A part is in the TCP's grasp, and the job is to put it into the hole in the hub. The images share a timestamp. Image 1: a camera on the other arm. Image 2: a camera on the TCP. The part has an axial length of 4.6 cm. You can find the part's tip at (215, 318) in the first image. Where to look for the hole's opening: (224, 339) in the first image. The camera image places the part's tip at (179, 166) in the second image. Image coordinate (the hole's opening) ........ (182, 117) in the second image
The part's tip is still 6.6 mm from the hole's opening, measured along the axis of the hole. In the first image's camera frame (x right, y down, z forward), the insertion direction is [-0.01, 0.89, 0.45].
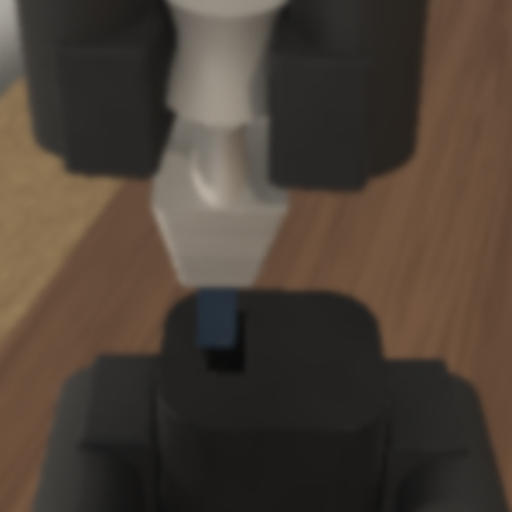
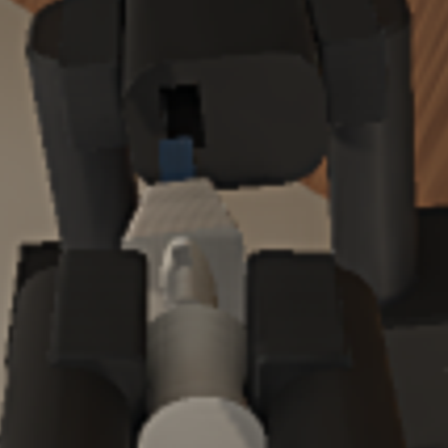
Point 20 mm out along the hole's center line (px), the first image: (224, 216)
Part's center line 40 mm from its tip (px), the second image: (198, 404)
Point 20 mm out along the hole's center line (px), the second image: (187, 215)
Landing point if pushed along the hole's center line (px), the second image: (177, 135)
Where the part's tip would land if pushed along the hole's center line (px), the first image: (216, 357)
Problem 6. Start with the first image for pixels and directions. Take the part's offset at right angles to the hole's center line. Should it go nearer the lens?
No
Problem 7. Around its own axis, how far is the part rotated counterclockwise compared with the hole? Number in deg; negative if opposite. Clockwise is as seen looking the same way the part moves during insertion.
2
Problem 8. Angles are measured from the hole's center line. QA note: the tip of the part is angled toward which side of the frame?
Left
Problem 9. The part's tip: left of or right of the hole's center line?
Left
